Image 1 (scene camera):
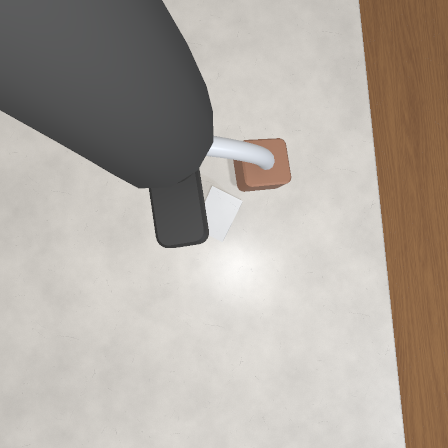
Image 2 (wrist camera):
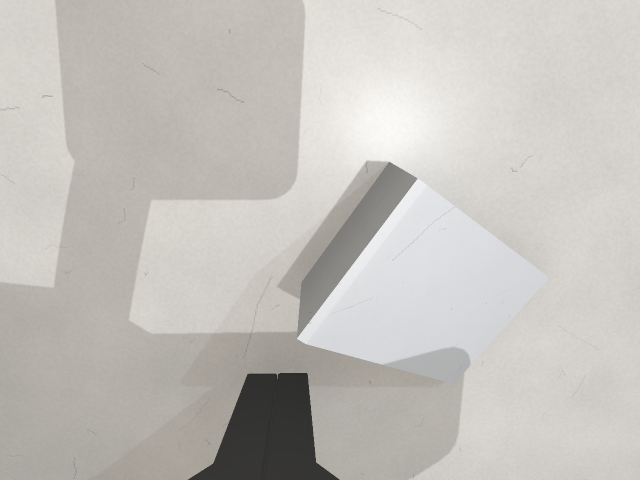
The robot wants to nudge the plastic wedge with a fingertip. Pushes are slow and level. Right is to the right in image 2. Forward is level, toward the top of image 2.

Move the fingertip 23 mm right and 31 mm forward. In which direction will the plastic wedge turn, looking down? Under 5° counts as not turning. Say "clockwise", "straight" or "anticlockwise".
clockwise

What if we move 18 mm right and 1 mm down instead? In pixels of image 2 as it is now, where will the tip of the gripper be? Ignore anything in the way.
(350, 388)

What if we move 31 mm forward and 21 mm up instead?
(263, 314)
